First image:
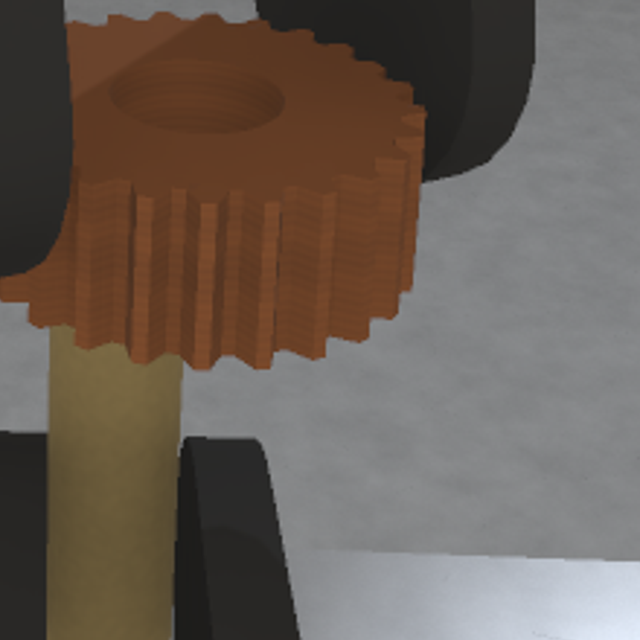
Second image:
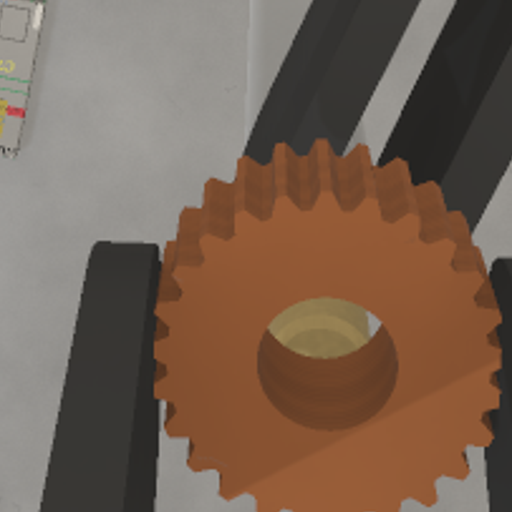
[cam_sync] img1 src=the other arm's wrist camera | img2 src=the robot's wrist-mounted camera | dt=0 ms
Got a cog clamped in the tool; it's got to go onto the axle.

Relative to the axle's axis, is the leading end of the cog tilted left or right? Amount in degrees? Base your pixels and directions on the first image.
0°

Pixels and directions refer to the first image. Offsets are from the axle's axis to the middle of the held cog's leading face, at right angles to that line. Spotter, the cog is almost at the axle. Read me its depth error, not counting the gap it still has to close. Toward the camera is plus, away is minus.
+7 mm

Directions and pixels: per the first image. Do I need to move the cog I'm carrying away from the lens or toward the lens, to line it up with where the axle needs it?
I need to move it away from the lens.
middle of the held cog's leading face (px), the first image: (189, 243)
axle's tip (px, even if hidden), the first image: (120, 235)
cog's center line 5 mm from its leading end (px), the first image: (193, 165)
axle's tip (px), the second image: (320, 370)
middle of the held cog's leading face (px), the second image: (322, 297)
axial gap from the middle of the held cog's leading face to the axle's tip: 4 mm
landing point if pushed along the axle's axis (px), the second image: (320, 273)
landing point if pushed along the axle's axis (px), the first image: (187, 300)
